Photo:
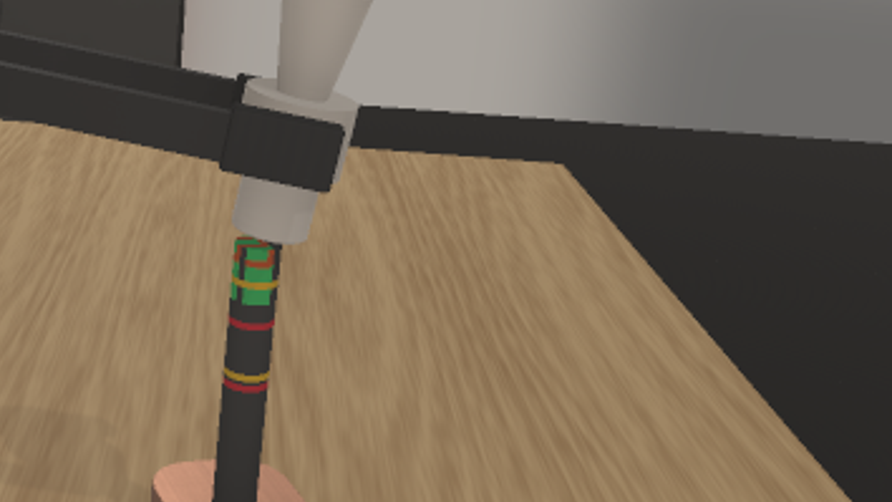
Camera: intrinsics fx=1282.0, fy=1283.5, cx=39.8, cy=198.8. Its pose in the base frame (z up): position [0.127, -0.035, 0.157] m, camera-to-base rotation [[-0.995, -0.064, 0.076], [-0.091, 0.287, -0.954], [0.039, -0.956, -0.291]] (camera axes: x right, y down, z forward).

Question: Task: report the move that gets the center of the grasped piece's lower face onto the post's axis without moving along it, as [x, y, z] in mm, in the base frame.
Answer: [1.9, -0.2, 0.0]

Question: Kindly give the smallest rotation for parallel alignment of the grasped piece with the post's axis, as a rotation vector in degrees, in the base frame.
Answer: [1, 8, 0]

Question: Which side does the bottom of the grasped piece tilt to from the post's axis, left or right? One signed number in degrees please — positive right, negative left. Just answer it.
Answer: -8

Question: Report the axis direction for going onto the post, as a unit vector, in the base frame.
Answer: [0.00, 0.00, -1.00]

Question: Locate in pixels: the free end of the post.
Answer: (258, 242)

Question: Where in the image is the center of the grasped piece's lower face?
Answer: (268, 229)

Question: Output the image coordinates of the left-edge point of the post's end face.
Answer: (234, 240)

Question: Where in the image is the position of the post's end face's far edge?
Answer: (259, 235)

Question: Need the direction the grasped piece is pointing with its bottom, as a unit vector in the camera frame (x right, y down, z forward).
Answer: [-0.17, 0.93, 0.32]

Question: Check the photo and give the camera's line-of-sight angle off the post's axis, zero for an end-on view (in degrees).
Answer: 72°

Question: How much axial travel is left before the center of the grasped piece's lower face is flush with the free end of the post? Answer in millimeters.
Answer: 3 mm
